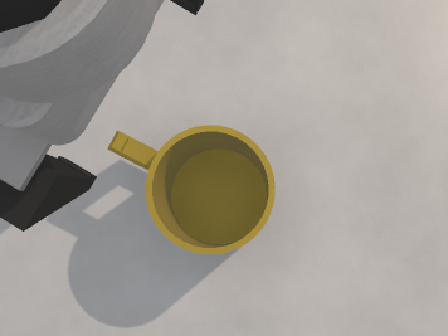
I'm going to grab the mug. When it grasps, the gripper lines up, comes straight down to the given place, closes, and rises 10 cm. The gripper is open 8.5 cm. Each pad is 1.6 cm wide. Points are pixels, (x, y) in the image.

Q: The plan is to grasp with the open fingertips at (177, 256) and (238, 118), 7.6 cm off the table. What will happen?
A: It's held firmly, and lifts cleanly.
